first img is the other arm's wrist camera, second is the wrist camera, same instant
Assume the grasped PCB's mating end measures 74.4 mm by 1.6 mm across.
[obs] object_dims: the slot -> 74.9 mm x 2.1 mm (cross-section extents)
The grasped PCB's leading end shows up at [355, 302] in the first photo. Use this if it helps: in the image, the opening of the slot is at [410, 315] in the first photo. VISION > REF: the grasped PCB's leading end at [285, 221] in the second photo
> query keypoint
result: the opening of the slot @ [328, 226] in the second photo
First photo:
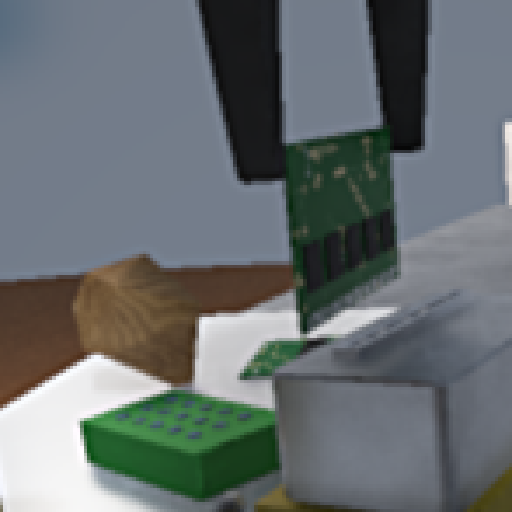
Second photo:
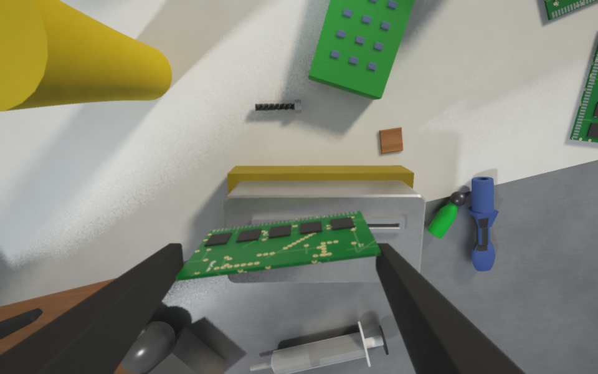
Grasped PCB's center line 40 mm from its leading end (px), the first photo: [343, 158]
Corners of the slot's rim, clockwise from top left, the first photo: [348, 344], [455, 291], [461, 292], [355, 344]
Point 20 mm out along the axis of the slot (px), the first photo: [406, 248]
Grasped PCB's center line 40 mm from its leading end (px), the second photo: [279, 258]
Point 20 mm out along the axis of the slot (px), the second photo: [332, 241]
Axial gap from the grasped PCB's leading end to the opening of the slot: 8.3 mm
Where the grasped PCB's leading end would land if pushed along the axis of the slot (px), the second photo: [286, 216]
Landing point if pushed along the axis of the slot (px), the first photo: [358, 331]

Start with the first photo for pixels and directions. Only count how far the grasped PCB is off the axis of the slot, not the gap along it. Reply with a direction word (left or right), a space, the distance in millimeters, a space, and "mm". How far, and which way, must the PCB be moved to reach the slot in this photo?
right 15.3 mm

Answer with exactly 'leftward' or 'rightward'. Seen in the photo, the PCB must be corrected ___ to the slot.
rightward

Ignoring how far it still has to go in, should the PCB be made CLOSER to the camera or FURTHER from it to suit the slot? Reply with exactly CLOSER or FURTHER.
FURTHER

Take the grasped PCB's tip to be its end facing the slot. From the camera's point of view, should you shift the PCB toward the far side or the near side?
The far side

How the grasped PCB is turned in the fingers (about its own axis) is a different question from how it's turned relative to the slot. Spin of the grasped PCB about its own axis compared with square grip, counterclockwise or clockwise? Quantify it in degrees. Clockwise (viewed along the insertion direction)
Counterclockwise, 8°

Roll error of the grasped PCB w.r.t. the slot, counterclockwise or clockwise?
Counterclockwise

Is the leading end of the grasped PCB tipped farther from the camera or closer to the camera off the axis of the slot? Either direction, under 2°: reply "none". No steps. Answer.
none
